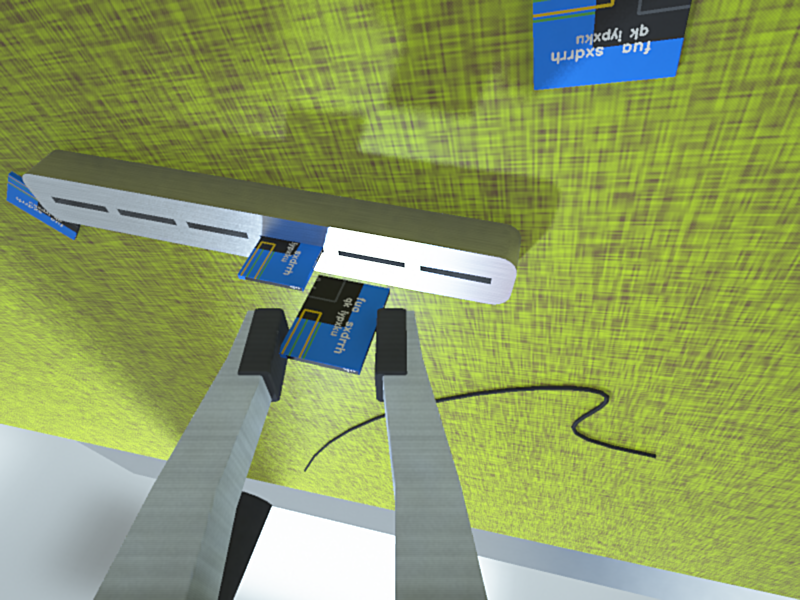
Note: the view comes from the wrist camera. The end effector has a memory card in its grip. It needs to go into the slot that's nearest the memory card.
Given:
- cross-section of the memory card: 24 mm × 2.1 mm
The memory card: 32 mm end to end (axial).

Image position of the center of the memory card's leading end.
[354, 283]

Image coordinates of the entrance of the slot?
[371, 259]

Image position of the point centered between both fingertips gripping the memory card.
[333, 323]

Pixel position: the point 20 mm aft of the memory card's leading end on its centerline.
[332, 330]

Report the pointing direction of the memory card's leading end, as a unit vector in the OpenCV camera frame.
[0.25, -0.72, 0.64]

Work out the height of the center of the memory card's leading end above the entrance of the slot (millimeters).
17.5

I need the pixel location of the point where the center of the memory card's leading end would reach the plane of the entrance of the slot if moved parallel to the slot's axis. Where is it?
[370, 245]

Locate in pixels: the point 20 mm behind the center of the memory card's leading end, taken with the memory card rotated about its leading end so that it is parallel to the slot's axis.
[333, 333]

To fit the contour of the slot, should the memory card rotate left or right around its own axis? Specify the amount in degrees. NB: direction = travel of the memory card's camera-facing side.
0°

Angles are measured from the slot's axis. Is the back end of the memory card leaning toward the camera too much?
Yes

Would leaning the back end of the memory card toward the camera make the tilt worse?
Yes

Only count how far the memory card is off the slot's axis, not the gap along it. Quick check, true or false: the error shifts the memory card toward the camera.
True
